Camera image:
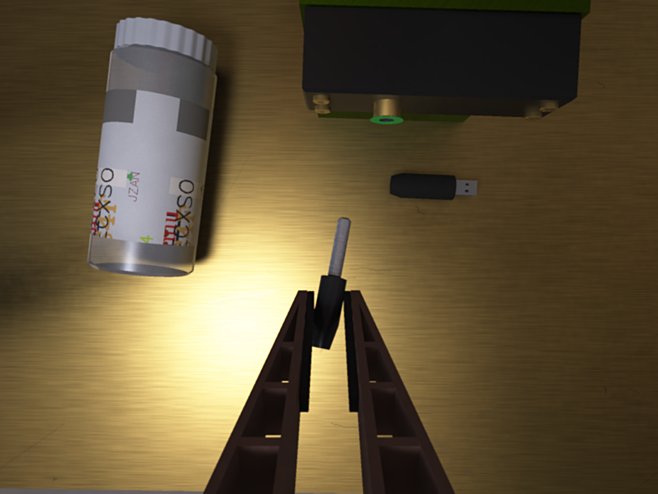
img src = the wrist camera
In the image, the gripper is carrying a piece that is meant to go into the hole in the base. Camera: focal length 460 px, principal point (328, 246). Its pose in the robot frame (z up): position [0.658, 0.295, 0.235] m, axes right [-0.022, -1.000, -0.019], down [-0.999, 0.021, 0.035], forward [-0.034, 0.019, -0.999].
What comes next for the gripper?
Swing the piece's back end 7° right and 14° farther from the camera, pivoting on its leading end. Move the piece 1.13 cm right and 0.70 cm farther from the camera. Then slide it straight in.
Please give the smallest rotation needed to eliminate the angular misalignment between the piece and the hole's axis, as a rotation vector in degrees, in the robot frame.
[-1, -14, 8]
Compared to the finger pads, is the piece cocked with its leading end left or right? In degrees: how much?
11° right
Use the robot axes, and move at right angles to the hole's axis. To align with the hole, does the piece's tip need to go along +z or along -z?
-z
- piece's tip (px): (344, 218)
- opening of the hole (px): (386, 120)
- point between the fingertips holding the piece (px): (328, 298)
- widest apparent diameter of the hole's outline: 15 px
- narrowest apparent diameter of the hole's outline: 4 px
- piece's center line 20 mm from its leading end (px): (332, 284)
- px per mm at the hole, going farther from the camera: 0.8
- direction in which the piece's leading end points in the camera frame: [0.18, -0.96, 0.20]
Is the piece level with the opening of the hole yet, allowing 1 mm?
no
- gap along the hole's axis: 3.08 cm
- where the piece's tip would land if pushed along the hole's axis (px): (349, 113)
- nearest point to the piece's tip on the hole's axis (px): (382, 220)
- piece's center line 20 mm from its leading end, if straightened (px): (342, 286)
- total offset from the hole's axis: 1.33 cm
